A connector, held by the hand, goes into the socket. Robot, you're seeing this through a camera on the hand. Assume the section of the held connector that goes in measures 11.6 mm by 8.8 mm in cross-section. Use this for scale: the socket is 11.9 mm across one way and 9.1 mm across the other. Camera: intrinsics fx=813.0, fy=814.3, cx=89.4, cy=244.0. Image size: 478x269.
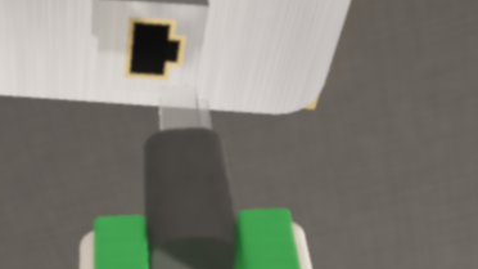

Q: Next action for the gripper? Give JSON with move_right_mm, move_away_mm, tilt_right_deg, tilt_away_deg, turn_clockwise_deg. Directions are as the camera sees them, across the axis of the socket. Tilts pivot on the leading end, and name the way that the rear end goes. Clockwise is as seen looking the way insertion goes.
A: {"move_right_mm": -5.4, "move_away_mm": -6.2, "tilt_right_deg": -3, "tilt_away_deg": 1, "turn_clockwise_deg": 6}

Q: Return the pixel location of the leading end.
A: (177, 110)

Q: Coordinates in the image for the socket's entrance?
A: (149, 49)

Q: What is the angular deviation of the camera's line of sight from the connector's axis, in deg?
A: 40°

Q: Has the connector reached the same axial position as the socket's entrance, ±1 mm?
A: No

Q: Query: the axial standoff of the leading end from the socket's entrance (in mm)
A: 10.3 mm

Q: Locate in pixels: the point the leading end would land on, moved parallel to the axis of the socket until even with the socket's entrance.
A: (177, 75)
